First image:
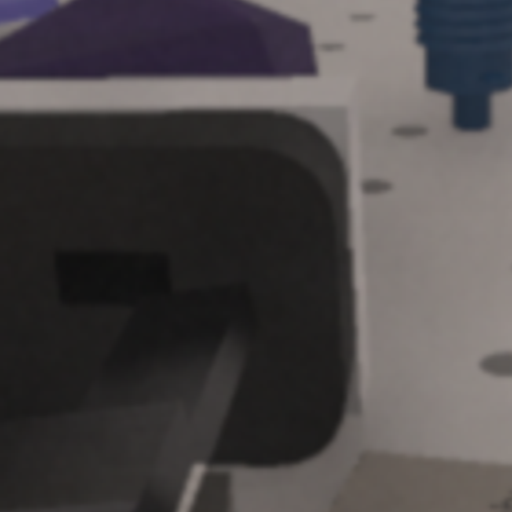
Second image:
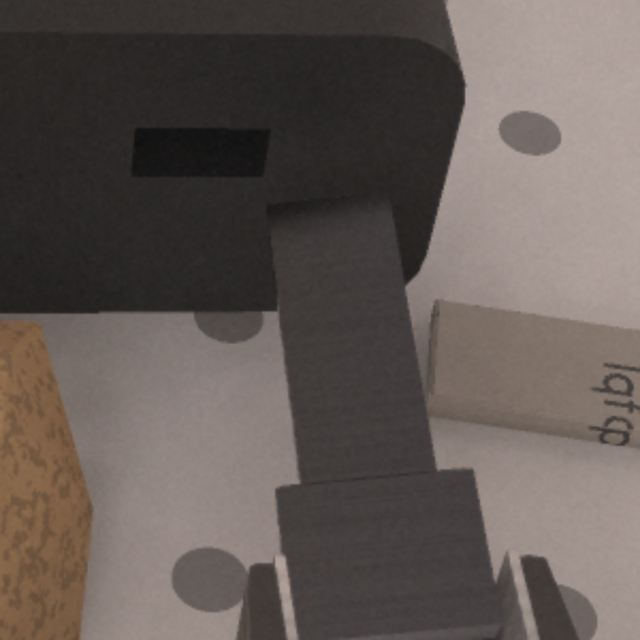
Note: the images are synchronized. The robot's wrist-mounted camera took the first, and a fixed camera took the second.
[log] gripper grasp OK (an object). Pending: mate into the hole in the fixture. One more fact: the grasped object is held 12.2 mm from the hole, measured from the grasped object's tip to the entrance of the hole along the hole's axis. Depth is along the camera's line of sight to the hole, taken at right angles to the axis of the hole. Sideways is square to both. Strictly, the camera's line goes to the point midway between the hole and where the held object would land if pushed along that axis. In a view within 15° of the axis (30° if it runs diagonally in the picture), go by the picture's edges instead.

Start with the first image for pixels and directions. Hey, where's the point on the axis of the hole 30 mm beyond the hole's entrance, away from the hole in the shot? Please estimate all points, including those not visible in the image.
(62, 364)

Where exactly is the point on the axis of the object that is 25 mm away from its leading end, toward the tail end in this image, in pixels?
(162, 391)

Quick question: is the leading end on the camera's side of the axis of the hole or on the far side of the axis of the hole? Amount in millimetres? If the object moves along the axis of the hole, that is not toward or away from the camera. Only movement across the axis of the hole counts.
8.3 mm to the camera's side

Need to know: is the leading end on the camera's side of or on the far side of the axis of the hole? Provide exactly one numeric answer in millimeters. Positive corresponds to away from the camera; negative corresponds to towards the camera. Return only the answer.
-8.3

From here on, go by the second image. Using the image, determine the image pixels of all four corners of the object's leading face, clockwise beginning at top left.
(266, 204), (388, 192), (388, 227), (269, 239)

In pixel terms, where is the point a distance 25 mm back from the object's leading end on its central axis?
(349, 362)

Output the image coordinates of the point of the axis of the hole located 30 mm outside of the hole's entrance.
(221, 320)

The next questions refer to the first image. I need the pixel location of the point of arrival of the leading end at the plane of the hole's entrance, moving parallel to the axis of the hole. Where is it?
(214, 277)

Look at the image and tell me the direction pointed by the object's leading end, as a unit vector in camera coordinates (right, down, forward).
[0.01, -0.25, 0.97]

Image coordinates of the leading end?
(199, 310)

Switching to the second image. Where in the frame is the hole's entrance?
(200, 152)

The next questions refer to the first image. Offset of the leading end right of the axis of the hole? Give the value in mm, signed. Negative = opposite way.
13.6

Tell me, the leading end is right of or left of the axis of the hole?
Right

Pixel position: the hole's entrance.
(113, 278)

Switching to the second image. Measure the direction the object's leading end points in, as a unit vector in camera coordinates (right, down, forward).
[-0.07, -0.76, 0.65]

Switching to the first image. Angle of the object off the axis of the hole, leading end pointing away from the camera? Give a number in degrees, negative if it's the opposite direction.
-1

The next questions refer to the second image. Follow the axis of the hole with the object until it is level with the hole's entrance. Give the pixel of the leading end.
(316, 151)

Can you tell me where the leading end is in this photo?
(328, 215)

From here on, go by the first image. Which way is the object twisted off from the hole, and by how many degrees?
Counterclockwise, 10°

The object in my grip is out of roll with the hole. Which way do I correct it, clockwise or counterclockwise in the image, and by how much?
Clockwise, by 10°.

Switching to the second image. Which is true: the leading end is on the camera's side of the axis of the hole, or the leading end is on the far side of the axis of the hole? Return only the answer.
Far side

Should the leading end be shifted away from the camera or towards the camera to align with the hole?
Towards
